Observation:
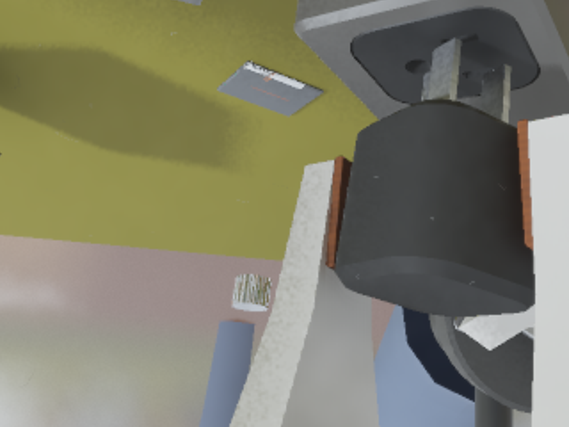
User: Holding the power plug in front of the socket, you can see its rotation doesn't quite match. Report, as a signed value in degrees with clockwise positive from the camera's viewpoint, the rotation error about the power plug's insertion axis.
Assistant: -29 degrees
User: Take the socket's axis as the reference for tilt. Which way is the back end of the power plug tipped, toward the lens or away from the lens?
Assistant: Away from the lens
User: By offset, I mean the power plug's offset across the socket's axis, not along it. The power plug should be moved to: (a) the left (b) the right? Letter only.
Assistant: a
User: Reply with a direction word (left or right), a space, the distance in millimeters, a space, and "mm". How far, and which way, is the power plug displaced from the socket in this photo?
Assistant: right 1.8 mm
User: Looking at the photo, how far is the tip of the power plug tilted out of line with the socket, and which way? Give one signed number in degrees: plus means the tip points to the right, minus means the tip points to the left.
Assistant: 5°
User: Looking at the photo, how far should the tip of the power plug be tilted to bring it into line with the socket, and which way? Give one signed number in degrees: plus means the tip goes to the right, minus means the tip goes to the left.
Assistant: -5°
